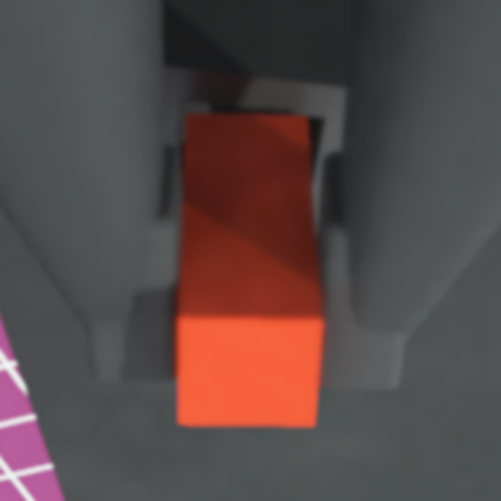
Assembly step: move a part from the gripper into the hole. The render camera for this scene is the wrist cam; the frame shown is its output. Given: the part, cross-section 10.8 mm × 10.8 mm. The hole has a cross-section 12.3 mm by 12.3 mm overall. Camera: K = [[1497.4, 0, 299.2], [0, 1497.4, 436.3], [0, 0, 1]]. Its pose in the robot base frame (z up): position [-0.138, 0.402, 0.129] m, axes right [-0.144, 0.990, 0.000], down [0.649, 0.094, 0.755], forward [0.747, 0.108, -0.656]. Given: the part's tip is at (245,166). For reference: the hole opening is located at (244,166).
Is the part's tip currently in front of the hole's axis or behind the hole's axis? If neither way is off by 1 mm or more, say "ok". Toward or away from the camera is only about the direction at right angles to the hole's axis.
in front
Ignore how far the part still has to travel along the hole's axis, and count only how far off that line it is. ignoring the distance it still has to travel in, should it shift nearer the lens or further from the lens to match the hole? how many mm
further from the lens, 1.7 mm
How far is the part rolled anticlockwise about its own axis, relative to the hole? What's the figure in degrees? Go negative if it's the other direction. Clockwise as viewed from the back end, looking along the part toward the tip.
+5.4
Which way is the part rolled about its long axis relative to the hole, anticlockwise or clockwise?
anticlockwise
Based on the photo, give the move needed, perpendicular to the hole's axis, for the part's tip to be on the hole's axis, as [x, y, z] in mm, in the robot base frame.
[1.7, 0.1, 0.0]
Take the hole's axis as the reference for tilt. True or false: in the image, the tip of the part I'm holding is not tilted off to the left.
False
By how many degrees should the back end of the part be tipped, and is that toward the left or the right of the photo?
1.7°, toward the left.
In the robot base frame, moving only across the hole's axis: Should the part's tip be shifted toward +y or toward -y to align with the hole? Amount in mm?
+y, 0.1 mm
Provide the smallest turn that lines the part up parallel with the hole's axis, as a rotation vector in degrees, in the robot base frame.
[1, 6, 0]
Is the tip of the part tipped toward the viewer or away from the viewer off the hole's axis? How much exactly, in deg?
away, 5.8°
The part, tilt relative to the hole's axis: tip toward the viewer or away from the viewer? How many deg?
away, 5.8°
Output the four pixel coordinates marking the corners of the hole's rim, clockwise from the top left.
(184,104), (319,120), (300,223), (173,209)
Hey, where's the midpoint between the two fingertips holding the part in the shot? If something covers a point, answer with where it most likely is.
(245,346)
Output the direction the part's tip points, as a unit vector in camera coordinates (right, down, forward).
[-0.04, -0.69, 0.73]
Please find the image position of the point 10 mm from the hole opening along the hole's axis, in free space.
(241,238)
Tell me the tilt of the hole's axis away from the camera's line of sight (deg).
38.8°
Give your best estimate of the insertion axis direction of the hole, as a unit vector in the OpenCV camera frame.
[0.00, -0.75, 0.66]
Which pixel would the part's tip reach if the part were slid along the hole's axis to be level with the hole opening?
(245,152)
